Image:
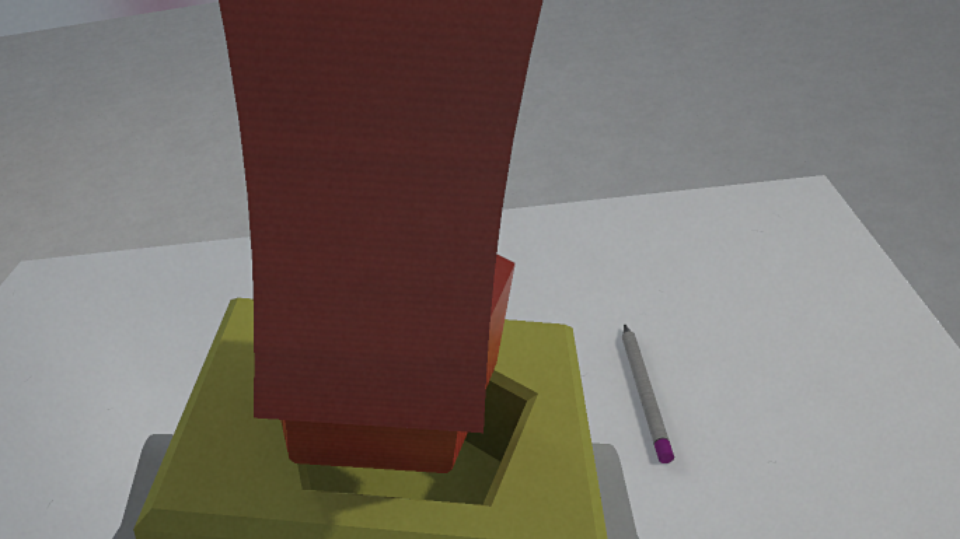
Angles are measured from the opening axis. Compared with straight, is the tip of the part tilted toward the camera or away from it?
The tip is tilted 6° away from the camera.

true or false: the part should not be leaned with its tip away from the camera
true

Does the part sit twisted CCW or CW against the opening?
It sits twisted 2° CCW.

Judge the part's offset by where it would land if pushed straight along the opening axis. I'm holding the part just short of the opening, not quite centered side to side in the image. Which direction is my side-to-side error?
Leftward.

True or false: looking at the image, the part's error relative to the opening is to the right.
False

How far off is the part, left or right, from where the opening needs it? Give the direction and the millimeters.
3.2 mm left
